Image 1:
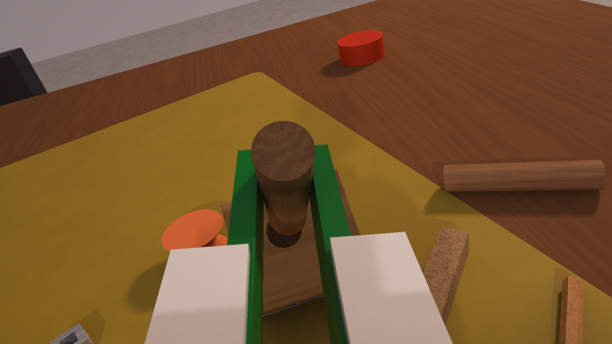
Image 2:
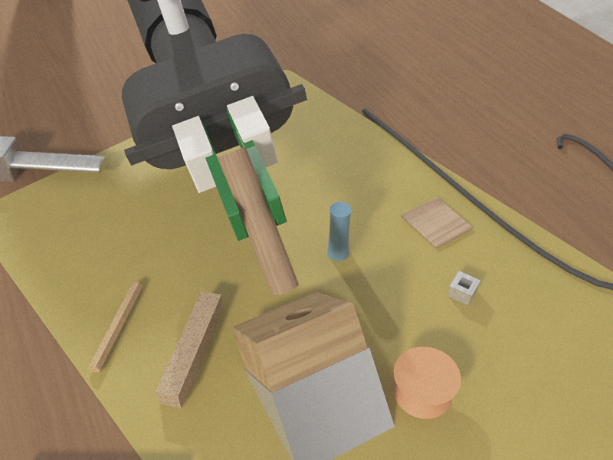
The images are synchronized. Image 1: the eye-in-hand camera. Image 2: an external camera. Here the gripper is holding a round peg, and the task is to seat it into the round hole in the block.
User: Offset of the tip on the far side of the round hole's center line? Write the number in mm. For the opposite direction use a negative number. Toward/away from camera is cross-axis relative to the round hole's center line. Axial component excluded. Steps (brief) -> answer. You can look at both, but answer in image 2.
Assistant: Tip at (285, 289), round hole at (298, 314)
Gap along the axis ≈ 16.0 mm
Pushed straight in, it lands at (294, 316)
Its miss has a component of 1.4 px towards the camera
Scale that way ≈ 0.48 px/mm
Offset = 1.4 / 0.48 = 2.9 mm
So: -2.9
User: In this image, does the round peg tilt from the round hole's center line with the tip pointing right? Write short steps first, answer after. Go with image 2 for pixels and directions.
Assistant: Tip at (285, 289)
50 mm back along its center line: (251, 201)
If it were straight, that would be at (255, 199)
The difference has a component of 4.8 px left
At about 1.93 px/mm, that's 4.8 / 1.93 = 2.5 mm
Its back end leans asin(2.5 / 50) = 3° that way, so its tip points right
So: yes
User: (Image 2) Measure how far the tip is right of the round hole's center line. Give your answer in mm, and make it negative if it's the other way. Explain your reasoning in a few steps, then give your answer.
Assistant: Tip at (285, 289), round hole at (298, 314)
Gap along the axis ≈ 16.0 mm
Pushed straight in, it lands at (294, 316)
Its miss has a component of 5.2 px left
Scale that way ≈ 1.86 px/mm
Offset = 5.2 / 1.86 = 2.8 mm
So: -2.8
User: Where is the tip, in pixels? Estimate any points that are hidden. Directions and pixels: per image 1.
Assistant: (287, 216)
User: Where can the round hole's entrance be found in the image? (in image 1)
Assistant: (283, 230)
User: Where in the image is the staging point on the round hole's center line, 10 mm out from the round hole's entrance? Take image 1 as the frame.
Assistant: (282, 226)
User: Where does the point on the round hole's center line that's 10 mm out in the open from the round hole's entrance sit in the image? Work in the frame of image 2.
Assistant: (293, 296)
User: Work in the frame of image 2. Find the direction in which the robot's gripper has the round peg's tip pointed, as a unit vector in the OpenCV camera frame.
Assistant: [0.35, 0.93, 0.15]
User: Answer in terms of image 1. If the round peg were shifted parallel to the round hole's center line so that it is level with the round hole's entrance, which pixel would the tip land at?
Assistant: (290, 223)
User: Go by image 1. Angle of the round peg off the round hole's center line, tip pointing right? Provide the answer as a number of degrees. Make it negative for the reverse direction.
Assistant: -3
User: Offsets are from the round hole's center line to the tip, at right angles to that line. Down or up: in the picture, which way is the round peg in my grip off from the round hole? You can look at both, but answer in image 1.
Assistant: up
